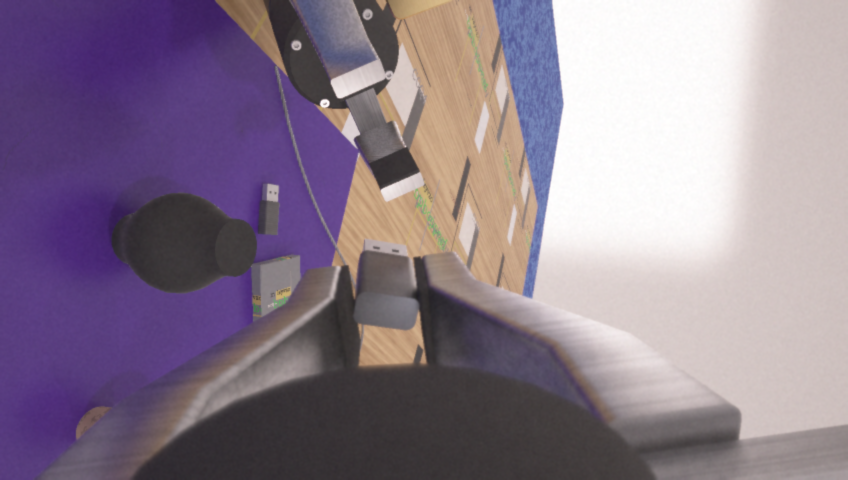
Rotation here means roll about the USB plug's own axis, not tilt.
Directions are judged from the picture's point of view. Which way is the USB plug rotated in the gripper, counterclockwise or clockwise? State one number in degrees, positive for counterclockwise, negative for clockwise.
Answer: -17
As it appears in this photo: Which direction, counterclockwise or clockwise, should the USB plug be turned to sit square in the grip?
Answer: Counterclockwise
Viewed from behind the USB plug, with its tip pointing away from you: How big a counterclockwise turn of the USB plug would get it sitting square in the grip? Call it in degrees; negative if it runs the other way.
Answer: 17
